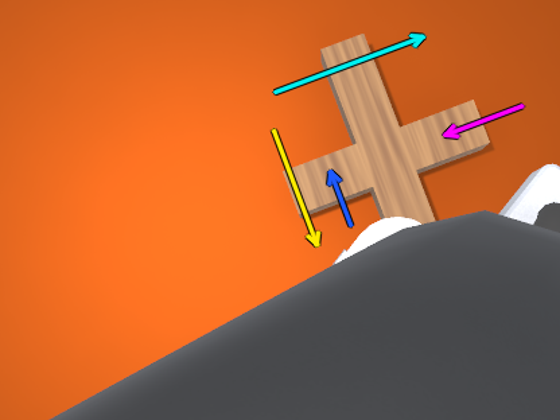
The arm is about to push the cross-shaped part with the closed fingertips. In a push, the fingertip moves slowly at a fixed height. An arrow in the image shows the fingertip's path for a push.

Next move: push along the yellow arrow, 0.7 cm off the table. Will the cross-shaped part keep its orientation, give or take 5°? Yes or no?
No
